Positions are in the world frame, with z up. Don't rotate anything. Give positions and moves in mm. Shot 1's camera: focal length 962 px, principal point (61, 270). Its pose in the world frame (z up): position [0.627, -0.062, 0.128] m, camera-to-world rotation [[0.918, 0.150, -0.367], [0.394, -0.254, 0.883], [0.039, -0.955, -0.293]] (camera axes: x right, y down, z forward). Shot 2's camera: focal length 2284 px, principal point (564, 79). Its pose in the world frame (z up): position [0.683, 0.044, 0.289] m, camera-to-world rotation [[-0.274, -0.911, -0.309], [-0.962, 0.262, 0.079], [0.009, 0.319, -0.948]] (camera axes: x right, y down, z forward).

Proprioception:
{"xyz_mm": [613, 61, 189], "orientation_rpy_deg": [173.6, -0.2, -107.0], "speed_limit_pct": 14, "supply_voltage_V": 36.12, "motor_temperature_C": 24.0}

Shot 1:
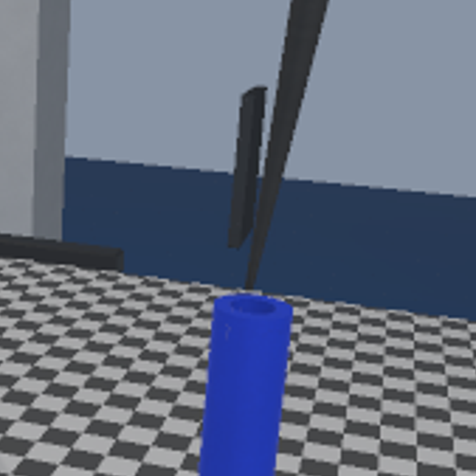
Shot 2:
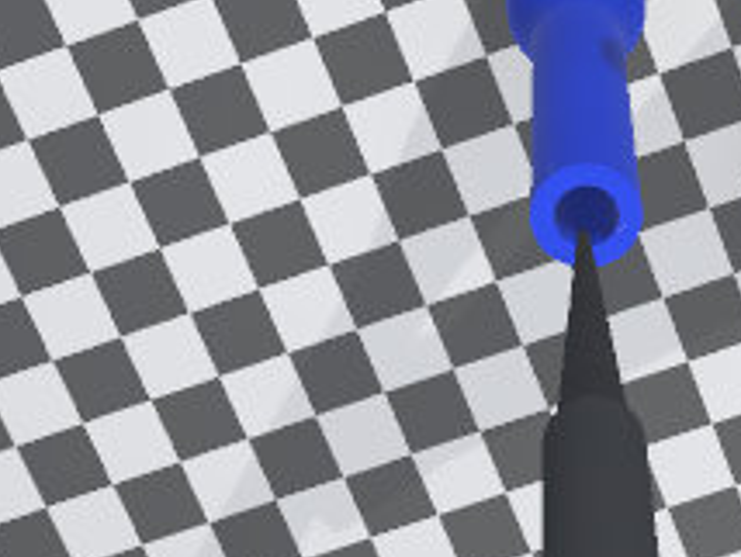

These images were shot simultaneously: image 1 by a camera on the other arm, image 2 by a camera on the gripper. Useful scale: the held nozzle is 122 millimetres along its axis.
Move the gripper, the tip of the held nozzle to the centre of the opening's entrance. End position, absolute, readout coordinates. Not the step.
[614, 60, 187]
